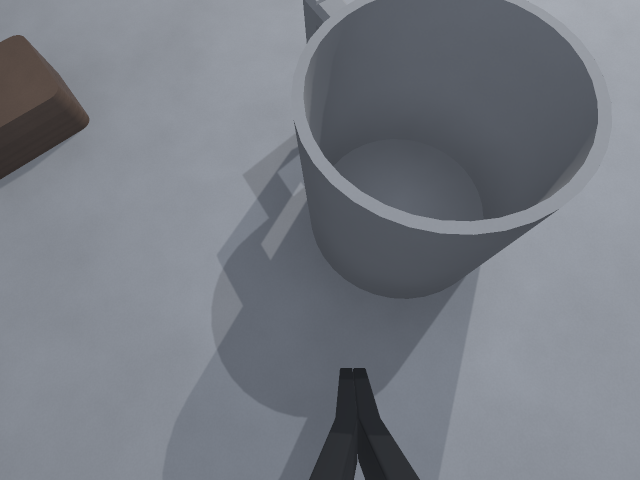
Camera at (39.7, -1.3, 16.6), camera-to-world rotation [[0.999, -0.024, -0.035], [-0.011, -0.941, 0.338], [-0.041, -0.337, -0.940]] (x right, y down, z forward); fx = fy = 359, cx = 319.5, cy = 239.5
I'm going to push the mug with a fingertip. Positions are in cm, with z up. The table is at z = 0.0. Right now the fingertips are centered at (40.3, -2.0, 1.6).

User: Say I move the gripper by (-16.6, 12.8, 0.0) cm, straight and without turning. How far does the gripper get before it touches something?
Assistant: About 19.8 cm
